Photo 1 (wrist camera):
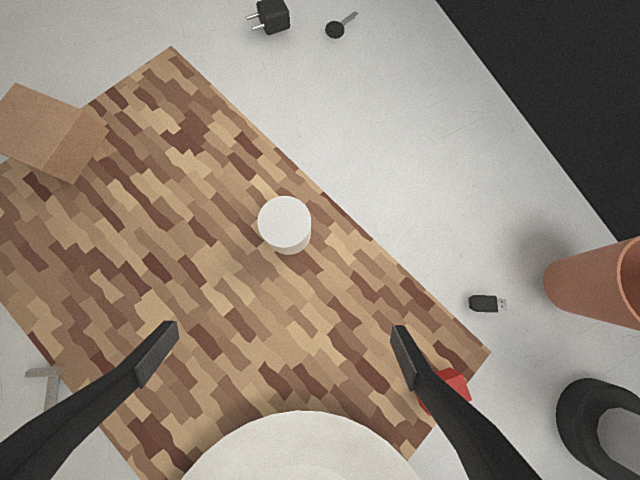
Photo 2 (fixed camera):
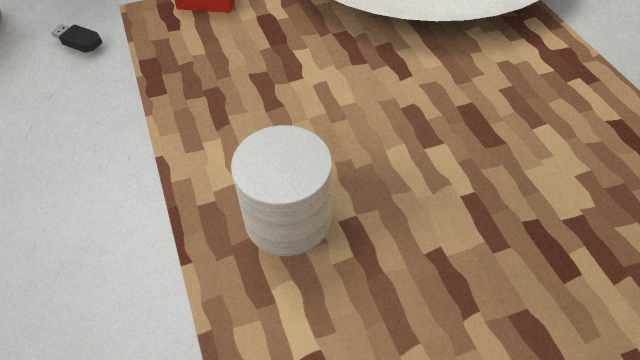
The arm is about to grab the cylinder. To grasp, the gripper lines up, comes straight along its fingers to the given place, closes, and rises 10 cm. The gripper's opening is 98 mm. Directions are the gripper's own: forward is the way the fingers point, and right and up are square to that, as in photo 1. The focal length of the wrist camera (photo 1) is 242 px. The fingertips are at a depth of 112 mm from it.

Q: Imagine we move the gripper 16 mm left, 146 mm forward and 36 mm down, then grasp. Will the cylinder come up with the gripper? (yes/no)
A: no

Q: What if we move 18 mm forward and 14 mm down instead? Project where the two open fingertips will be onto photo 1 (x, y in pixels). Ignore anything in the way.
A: (199, 327) and (377, 331)

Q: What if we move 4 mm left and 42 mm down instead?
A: (182, 396) and (371, 398)

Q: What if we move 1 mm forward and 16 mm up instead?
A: (173, 297) and (395, 303)

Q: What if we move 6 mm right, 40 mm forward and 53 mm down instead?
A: (229, 353) and (371, 356)

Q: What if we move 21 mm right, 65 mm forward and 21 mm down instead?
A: (257, 294) and (388, 297)

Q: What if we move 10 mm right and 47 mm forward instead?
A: (233, 280) and (385, 284)

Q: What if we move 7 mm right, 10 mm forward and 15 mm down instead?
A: (205, 340) and (393, 343)
